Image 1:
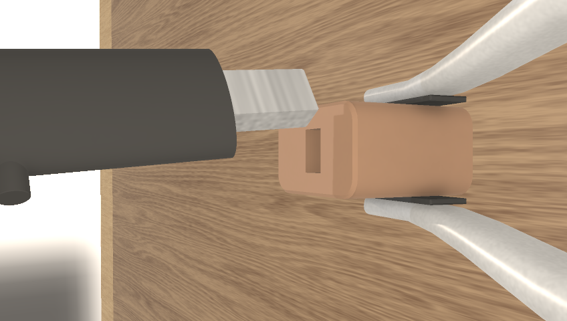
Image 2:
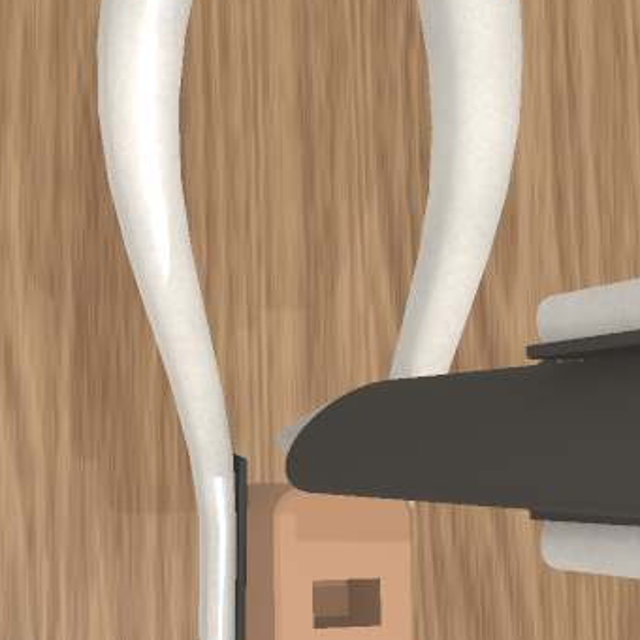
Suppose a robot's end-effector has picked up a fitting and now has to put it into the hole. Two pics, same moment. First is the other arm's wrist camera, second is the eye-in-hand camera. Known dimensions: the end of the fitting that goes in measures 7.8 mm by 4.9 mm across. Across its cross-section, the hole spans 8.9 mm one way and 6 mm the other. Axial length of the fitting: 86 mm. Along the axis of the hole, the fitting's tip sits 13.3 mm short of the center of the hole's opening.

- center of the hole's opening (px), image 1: (312, 150)
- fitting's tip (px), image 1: (305, 98)
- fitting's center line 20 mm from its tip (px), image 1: (183, 103)
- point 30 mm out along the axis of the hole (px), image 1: (166, 149)
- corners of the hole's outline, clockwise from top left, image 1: (305, 129), (320, 128), (320, 173), (305, 172)
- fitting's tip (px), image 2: (310, 436)
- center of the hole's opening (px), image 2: (347, 603)
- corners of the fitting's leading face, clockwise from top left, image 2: (273, 435), (327, 401), (347, 437), (293, 471)
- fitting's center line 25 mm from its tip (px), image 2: (395, 435)
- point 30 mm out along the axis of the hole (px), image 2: (426, 626)
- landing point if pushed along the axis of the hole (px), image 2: (282, 438)
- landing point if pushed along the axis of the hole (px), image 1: (374, 101)

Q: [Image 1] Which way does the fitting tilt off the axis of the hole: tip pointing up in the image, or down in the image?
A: up

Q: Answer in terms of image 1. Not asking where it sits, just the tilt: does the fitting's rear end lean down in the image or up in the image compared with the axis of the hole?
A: down

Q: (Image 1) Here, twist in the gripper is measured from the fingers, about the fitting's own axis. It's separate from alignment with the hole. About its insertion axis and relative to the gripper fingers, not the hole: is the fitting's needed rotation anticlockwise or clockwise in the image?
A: clockwise

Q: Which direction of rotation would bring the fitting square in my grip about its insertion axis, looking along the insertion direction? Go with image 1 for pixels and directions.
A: Clockwise

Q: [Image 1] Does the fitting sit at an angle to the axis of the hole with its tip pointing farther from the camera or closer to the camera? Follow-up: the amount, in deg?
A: 0°

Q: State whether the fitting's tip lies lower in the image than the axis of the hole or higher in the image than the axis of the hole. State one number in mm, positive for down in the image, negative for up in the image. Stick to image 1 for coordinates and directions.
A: -9.3

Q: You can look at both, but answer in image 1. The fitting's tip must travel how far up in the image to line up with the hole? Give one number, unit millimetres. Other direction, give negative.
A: -9.3

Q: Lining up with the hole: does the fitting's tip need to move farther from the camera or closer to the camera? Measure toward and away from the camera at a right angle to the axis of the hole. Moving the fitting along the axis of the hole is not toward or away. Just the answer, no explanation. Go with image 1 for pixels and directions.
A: farther

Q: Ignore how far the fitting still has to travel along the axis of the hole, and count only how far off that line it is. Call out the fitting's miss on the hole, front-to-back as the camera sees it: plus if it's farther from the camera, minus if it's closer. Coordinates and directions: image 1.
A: -20.1 mm

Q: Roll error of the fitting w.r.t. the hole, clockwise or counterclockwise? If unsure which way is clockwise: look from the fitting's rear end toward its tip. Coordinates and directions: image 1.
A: counterclockwise

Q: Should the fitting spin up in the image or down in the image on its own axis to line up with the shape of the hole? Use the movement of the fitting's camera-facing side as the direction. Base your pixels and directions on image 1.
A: down

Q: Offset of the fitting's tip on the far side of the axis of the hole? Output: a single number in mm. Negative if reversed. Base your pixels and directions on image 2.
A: -10.7

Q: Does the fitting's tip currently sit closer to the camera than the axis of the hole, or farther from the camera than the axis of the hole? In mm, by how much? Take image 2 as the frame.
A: 10.7 mm closer
